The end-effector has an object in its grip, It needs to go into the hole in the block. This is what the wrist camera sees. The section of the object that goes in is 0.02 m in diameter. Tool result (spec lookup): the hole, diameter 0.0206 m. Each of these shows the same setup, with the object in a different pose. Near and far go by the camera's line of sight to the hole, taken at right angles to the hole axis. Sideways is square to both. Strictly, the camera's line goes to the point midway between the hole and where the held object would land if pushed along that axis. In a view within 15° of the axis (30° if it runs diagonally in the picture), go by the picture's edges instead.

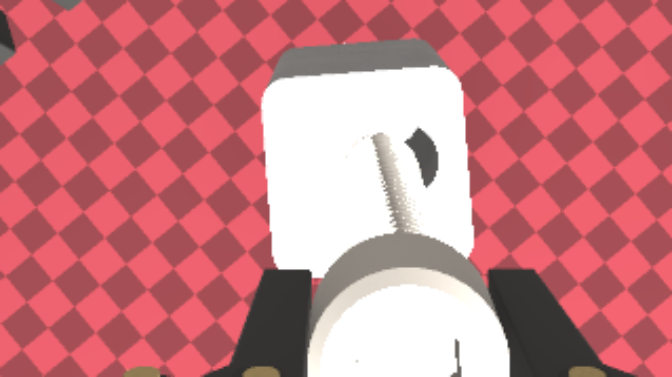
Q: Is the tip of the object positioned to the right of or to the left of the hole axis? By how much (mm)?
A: 5.6 mm left

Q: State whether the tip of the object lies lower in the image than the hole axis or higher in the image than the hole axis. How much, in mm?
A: 0.8 mm lower

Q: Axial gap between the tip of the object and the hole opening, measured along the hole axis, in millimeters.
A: Can't tell exactly when looking along the axis: about 0 to 20 mm. A side view would help.

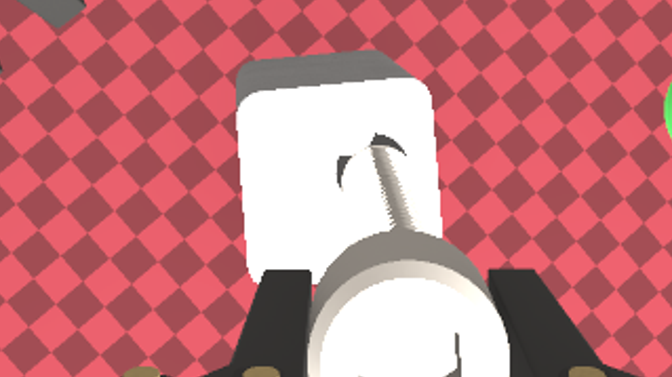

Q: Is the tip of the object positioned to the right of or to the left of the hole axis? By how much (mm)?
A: 0.1 mm left

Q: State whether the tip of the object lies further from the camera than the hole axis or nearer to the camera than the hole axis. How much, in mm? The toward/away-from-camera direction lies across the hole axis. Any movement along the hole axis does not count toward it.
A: 0.1 mm nearer
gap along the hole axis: 11.4 mm

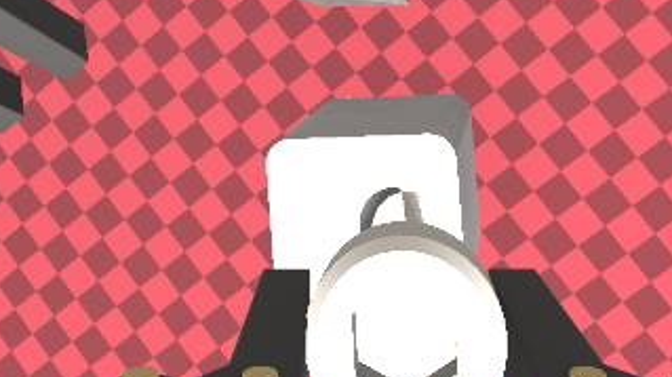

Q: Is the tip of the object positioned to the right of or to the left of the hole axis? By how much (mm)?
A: 3.7 mm right

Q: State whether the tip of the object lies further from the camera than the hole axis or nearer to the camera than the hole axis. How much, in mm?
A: 4.9 mm nearer
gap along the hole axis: 13.4 mm

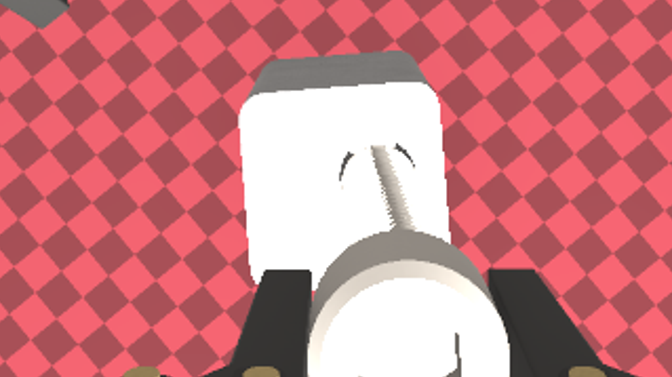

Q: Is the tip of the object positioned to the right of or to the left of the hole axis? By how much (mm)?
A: 0.0 mm

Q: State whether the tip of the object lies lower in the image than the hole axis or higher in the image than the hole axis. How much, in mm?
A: 0.0 mm

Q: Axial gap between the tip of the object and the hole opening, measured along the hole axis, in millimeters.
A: Can't tell exactly when looking along the axis: about 0 to 20 mm. A side view would help.
